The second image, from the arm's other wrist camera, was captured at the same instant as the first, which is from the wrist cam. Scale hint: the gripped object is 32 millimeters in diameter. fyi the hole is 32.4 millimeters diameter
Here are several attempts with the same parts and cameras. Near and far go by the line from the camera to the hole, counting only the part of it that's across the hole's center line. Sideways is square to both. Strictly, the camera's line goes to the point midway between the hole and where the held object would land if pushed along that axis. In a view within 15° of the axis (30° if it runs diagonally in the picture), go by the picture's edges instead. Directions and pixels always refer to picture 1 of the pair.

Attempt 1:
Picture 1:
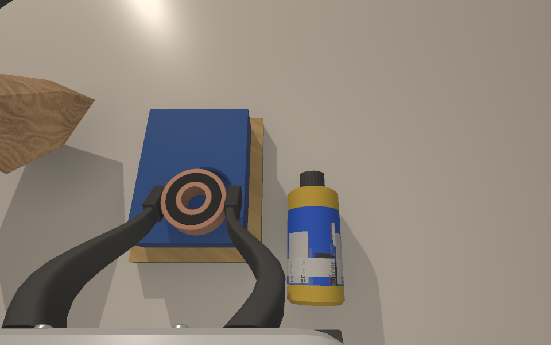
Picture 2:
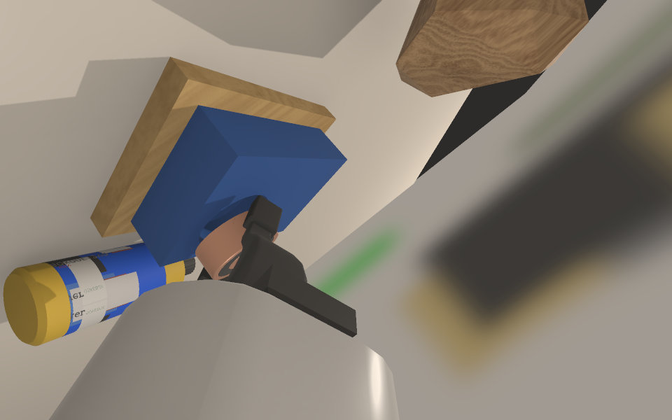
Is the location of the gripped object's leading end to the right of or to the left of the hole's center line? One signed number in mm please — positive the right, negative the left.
0.0

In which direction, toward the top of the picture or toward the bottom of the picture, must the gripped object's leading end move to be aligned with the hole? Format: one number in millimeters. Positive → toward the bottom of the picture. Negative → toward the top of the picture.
-7.1

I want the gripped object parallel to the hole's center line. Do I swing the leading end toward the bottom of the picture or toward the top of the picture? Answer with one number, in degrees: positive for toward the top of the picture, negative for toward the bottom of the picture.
3

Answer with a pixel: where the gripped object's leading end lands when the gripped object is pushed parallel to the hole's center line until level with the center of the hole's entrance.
[201, 207]

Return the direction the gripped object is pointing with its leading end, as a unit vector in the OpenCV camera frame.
[-0.04, 0.41, 0.91]

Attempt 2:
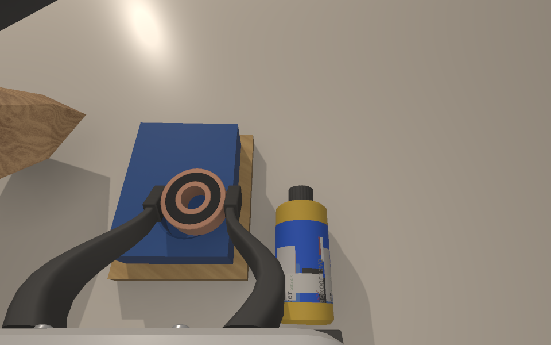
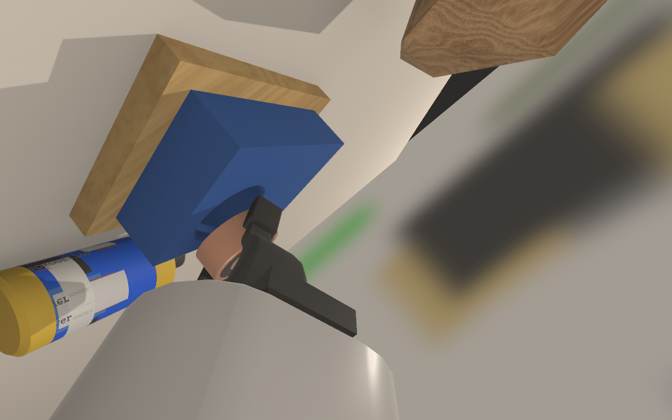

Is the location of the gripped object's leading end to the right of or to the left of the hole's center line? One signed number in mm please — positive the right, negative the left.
7.1

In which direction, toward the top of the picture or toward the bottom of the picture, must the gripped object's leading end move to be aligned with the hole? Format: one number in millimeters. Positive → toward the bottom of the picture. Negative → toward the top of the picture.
-0.4

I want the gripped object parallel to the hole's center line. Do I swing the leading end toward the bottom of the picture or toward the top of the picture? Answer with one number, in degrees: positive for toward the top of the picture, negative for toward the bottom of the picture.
-1

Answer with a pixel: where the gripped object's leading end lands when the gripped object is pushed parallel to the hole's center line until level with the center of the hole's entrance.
[201, 208]

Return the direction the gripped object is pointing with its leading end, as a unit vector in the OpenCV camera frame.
[0.00, 0.43, 0.90]

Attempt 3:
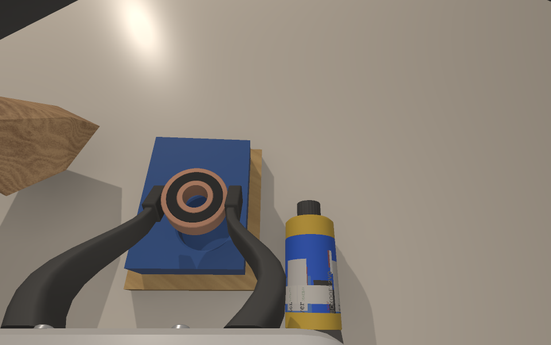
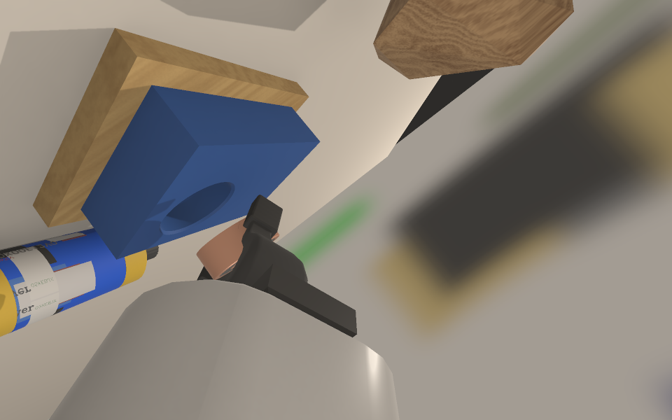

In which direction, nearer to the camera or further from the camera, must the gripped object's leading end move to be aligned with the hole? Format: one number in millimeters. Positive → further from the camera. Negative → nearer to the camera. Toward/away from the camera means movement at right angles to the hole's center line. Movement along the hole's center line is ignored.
-4.4

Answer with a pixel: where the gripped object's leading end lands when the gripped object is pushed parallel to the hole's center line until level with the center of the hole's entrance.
[202, 215]

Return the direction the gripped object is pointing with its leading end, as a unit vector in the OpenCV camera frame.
[-0.15, 0.48, 0.86]

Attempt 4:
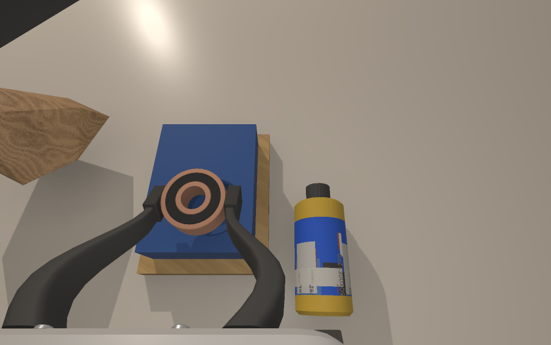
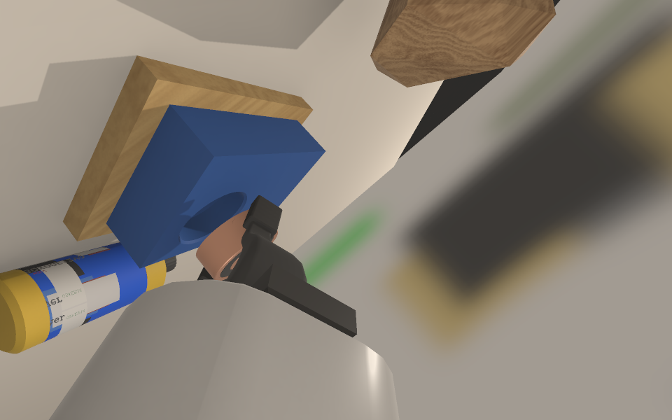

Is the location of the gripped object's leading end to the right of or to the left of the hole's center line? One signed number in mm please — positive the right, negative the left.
-4.3

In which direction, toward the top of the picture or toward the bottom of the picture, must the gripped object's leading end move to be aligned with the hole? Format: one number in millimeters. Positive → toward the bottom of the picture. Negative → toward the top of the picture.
-3.6

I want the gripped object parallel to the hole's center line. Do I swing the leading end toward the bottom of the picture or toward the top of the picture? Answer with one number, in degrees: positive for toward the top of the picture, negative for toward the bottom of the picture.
0

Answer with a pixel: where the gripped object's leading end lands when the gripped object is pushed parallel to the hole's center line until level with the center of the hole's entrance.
[204, 212]

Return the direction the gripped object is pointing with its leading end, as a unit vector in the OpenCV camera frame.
[0.00, 0.43, 0.90]

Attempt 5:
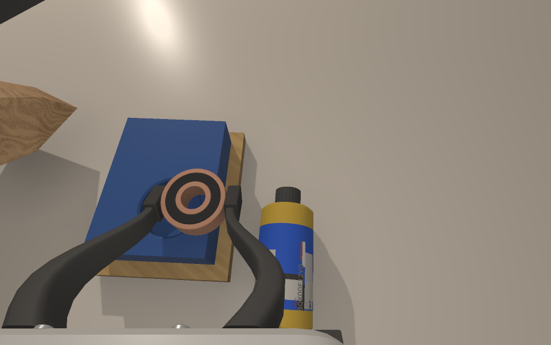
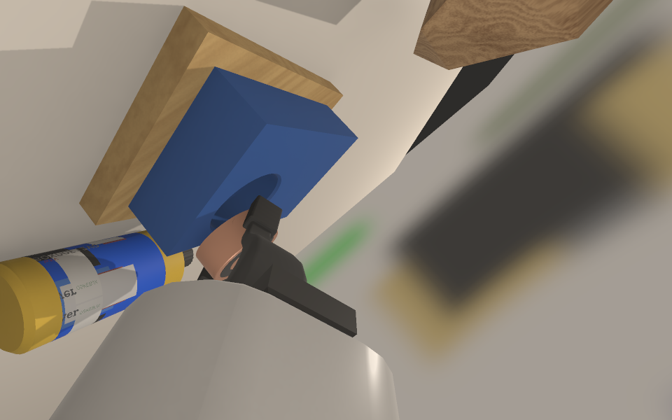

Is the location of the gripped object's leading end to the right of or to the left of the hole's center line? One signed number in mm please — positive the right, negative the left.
16.8

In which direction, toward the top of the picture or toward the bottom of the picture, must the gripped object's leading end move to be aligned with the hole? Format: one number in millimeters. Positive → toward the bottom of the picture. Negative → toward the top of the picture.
-0.1

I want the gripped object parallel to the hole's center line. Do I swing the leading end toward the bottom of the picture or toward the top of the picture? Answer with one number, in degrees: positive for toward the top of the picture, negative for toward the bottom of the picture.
0

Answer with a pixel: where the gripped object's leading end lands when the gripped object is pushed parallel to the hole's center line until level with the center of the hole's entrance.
[200, 206]

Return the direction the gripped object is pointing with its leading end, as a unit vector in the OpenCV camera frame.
[0.00, 0.43, 0.90]

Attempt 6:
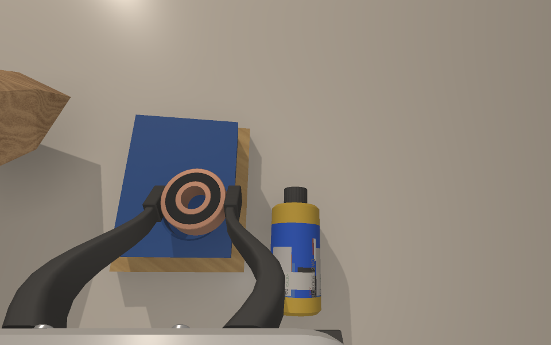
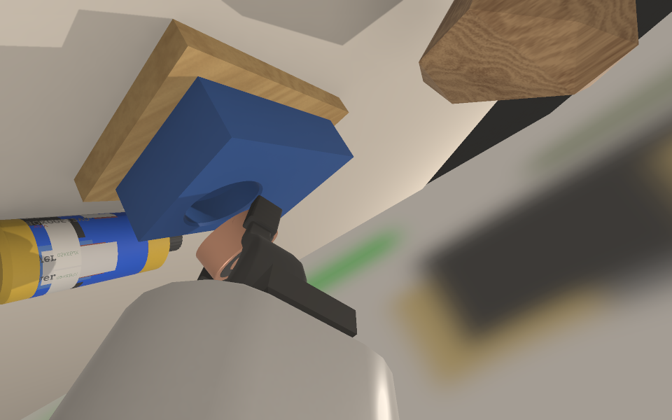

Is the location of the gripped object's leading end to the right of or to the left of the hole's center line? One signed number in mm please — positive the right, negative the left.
5.6

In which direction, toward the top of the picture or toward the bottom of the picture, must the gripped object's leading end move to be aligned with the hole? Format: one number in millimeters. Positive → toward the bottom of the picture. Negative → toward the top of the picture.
0.5

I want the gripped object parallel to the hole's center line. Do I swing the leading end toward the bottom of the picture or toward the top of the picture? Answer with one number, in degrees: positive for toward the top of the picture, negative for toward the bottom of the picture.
8

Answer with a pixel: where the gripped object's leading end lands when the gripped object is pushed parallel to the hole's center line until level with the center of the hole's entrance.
[201, 209]

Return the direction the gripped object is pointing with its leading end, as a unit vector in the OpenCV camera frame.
[0.00, 0.43, 0.90]
